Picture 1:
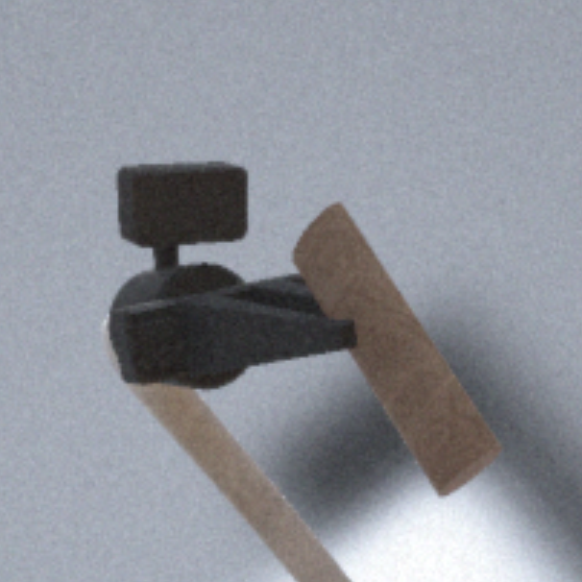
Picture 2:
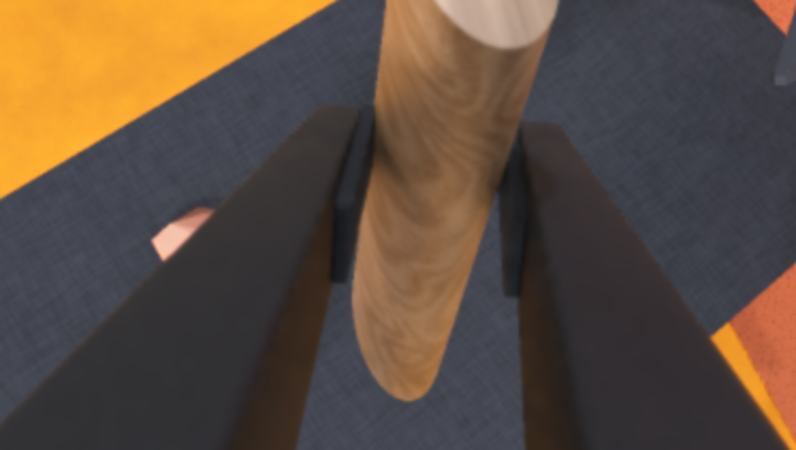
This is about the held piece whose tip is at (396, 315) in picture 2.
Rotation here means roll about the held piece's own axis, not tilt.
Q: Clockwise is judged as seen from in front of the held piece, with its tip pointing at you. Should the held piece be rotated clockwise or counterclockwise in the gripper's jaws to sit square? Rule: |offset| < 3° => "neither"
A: counterclockwise
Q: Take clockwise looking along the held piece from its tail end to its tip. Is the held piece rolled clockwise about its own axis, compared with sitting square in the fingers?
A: no
